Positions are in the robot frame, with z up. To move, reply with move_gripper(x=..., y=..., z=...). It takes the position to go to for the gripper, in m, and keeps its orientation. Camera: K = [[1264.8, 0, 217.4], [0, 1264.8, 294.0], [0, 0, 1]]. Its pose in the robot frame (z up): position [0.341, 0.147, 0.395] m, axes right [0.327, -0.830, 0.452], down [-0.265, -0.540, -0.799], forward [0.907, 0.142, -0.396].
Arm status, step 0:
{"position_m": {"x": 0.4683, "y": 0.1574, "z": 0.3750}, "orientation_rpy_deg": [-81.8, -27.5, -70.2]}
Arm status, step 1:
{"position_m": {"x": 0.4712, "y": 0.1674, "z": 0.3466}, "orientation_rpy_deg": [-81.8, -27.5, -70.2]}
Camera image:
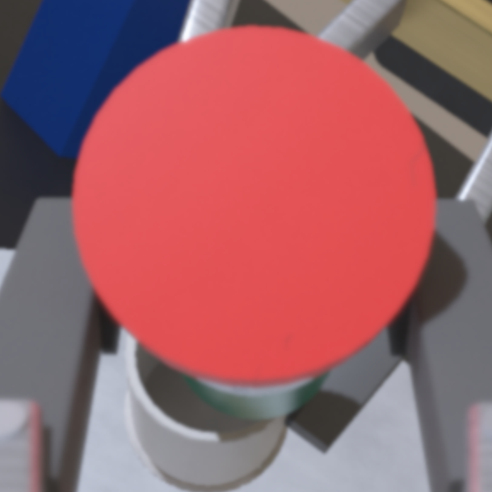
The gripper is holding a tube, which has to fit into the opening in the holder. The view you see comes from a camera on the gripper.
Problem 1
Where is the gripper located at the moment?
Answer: {"x": 0.4712, "y": 0.1674, "z": 0.3466}
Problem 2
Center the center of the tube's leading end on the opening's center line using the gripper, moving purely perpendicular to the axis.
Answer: move_gripper(x=0.4701, y=0.1735, z=0.3453)
